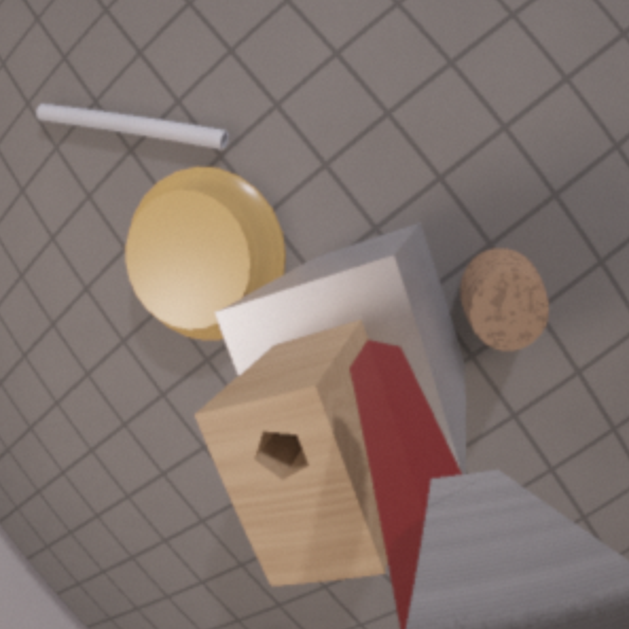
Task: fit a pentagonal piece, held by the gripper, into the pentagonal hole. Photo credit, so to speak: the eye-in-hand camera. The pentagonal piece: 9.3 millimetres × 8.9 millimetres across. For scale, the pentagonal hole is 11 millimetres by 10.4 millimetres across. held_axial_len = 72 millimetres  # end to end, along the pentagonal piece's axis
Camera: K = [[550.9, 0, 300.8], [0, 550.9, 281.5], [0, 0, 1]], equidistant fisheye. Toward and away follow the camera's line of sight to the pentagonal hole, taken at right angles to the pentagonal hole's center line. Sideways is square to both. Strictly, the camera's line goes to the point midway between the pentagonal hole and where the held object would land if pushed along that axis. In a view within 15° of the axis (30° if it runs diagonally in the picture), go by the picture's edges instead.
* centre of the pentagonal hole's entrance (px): (281, 454)
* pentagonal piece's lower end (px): (378, 364)
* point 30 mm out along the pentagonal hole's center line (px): (218, 546)
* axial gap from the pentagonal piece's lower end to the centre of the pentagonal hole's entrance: 1.4 mm
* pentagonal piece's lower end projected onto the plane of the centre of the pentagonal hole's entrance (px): (379, 362)
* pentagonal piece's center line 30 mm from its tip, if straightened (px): (342, 445)
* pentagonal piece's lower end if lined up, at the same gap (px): (278, 457)

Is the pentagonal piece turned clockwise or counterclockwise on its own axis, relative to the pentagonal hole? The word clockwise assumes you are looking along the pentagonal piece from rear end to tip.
clockwise

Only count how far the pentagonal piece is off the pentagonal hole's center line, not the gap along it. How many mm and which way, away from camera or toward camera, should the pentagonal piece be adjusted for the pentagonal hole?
25.9 mm away from the camera.

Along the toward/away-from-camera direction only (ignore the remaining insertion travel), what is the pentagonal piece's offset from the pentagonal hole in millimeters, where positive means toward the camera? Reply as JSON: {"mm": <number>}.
{"mm": 25.9}

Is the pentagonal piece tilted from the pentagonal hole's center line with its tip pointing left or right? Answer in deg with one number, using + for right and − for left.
-14.6

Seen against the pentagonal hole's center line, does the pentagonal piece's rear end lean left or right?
right
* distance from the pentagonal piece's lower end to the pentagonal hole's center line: 26.9 mm
